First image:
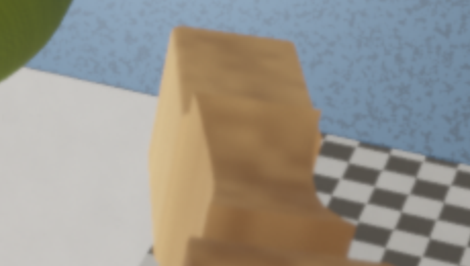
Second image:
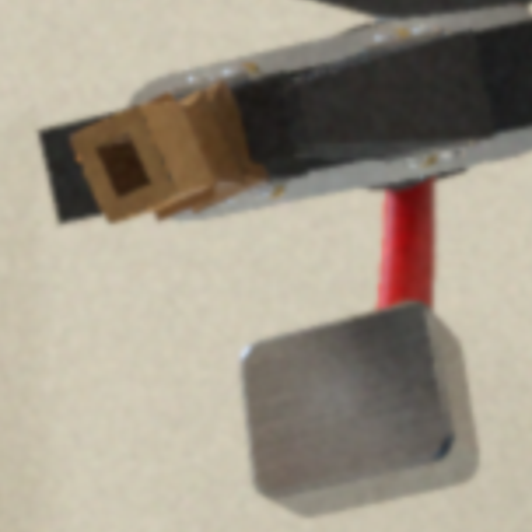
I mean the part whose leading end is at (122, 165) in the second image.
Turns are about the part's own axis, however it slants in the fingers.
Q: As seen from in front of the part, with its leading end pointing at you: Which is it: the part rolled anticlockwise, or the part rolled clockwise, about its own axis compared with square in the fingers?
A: Anticlockwise
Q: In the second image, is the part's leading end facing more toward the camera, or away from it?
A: Toward
